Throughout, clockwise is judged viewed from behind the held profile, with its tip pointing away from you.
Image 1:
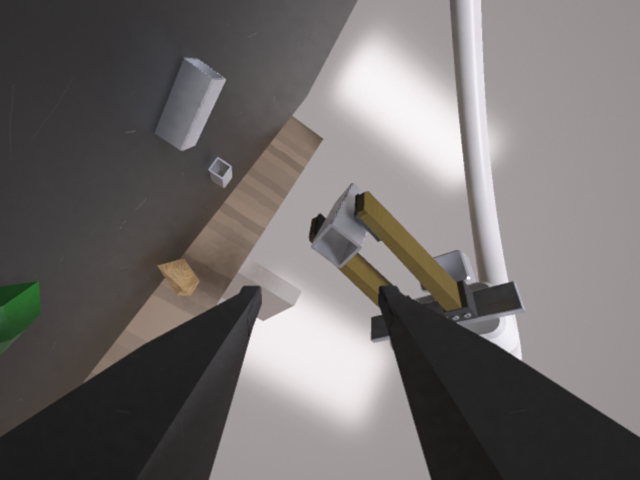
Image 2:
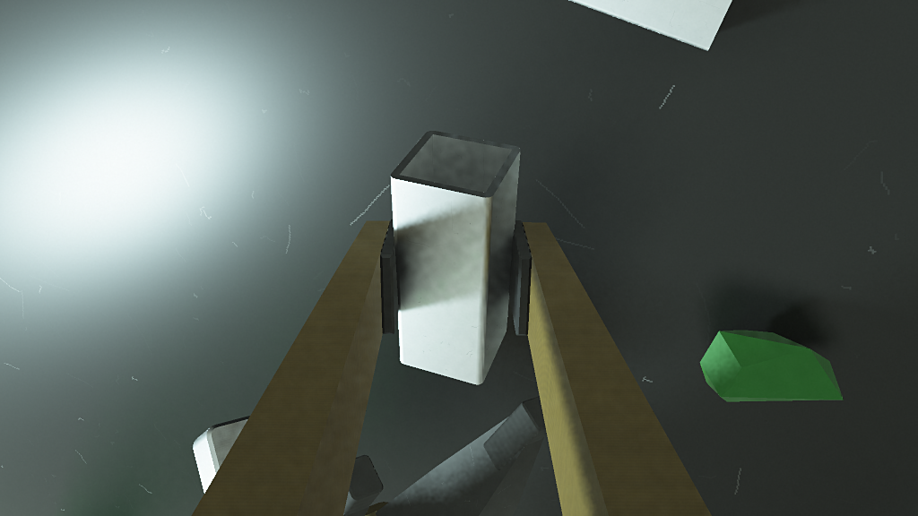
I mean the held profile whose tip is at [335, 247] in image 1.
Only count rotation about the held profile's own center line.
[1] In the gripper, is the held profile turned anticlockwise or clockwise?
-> clockwise

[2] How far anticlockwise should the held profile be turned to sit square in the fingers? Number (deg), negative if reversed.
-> 20
